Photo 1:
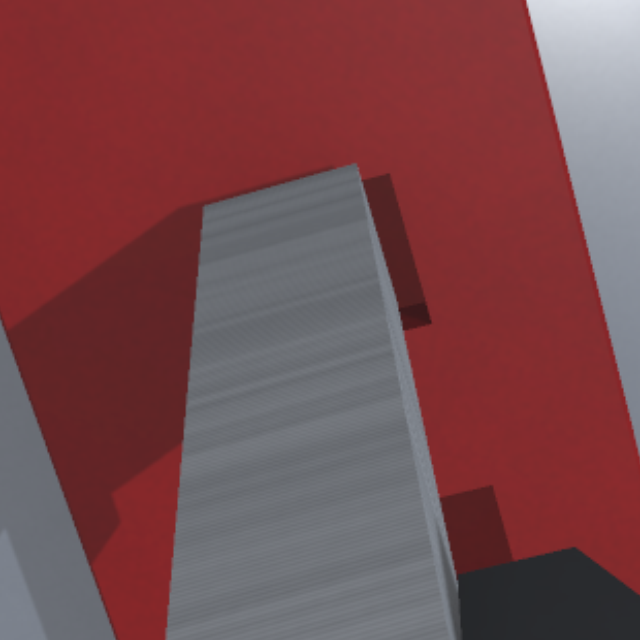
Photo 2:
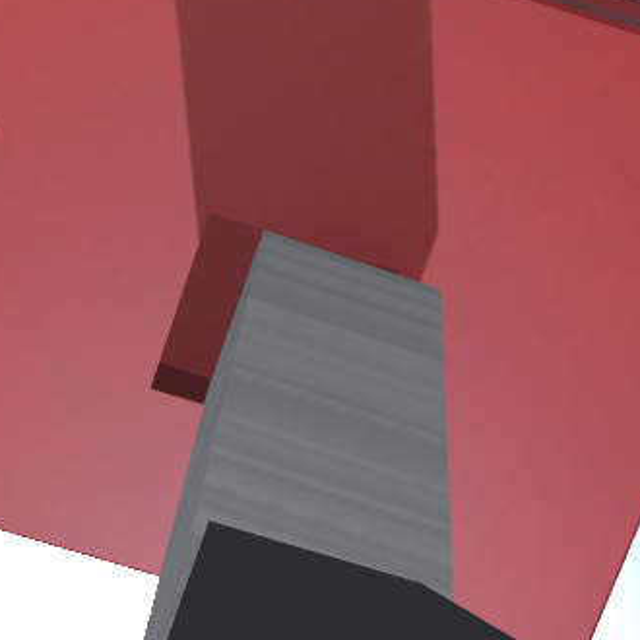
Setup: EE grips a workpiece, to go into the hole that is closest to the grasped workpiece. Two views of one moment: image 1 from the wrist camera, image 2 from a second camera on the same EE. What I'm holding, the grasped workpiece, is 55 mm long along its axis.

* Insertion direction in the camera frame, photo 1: [0.00, -0.23, 0.97]
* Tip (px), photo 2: (323,337)
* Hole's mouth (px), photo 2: (273,330)
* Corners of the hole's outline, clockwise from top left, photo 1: (227,214), (389,173), (432,323), (274,363)

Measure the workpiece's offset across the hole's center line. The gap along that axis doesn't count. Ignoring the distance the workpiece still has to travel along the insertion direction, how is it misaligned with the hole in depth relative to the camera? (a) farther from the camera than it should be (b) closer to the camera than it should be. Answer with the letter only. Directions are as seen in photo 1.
b

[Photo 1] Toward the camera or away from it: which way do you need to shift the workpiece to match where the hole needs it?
Away
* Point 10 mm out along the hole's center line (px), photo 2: (274,394)
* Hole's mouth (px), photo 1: (330,269)
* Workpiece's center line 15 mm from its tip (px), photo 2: (309,451)
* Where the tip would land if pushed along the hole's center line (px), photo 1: (303,240)
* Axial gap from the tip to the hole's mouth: 2.4 mm
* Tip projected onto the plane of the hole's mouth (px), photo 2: (321,323)
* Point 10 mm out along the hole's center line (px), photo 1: (326,323)
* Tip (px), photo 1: (301,252)

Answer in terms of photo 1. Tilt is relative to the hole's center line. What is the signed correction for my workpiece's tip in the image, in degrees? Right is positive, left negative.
5°

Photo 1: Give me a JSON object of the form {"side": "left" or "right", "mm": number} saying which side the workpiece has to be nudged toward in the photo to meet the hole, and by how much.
{"side": "right", "mm": 2.4}

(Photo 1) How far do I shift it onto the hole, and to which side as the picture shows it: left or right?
2.4 mm to the right

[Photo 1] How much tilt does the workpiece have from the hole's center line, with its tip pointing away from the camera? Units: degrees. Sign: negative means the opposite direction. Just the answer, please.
-3

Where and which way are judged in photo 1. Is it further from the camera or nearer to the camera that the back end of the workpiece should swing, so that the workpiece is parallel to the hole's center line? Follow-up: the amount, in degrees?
Nearer, 3°
